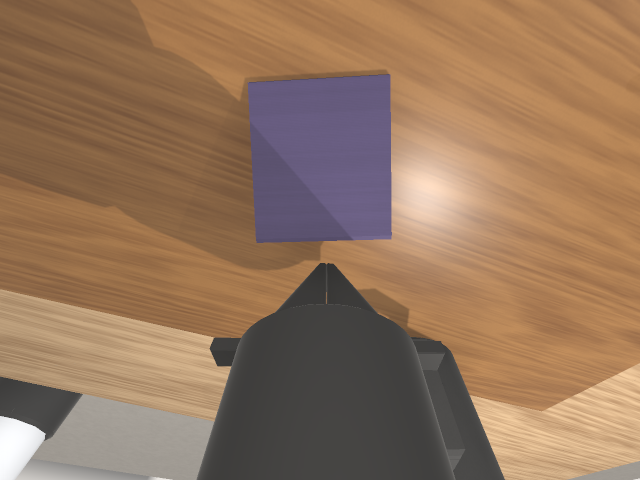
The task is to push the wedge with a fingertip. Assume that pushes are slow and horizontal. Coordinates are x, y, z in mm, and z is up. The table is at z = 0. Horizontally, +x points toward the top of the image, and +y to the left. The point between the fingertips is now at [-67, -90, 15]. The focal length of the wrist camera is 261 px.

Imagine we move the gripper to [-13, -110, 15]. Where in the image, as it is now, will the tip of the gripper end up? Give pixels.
[371, 187]

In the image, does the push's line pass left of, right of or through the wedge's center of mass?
Right of it

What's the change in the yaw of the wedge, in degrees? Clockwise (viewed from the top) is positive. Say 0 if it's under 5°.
-30
